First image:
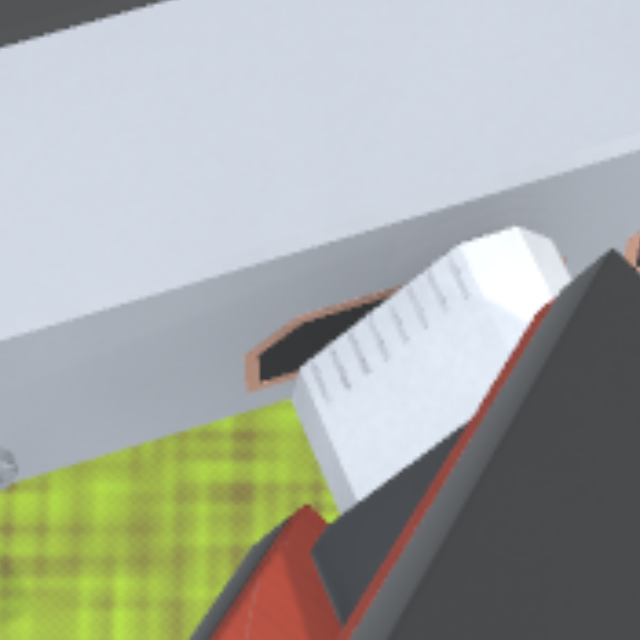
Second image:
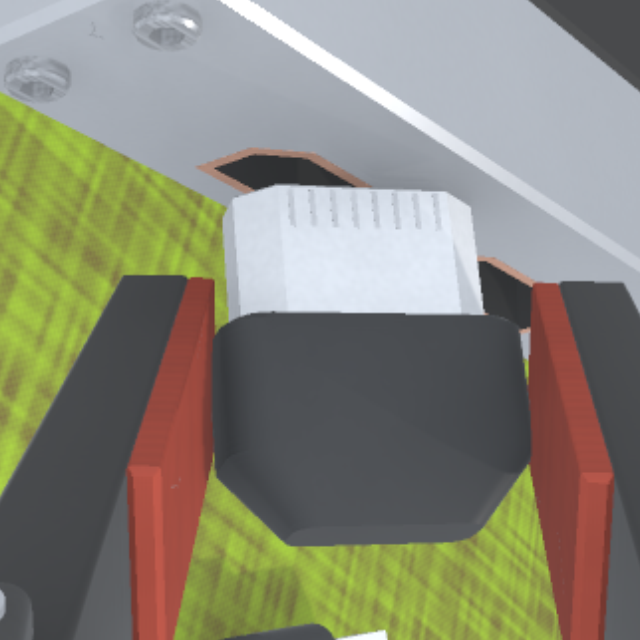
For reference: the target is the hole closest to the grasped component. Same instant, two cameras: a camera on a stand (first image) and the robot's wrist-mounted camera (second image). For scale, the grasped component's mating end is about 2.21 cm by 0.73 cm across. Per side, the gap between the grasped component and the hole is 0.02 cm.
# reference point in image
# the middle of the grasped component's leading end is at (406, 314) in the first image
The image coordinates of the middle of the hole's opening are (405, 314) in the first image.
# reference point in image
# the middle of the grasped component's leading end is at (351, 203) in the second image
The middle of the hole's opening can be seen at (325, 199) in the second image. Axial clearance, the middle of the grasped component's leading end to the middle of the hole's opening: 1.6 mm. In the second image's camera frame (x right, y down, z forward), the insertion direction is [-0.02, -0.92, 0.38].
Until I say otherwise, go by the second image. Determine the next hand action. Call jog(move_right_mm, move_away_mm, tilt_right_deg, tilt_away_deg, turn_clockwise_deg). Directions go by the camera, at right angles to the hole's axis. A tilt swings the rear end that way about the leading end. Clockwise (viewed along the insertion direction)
jog(-2.3, 2.4, -4, 0, 38)
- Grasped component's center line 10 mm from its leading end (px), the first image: (459, 430)
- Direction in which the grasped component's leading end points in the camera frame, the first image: [-0.37, -0.84, 0.39]
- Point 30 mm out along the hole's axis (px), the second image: (328, 524)
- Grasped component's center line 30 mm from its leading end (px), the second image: (384, 534)
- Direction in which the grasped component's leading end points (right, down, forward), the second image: [-0.10, -0.92, 0.38]
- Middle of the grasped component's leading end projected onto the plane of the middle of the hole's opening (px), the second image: (351, 187)
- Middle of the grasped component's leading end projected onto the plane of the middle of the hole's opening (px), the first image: (399, 296)

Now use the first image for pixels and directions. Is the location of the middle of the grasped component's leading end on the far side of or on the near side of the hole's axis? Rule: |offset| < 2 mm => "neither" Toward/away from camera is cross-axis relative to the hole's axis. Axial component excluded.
Near side

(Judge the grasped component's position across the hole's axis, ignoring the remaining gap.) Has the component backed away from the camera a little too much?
No
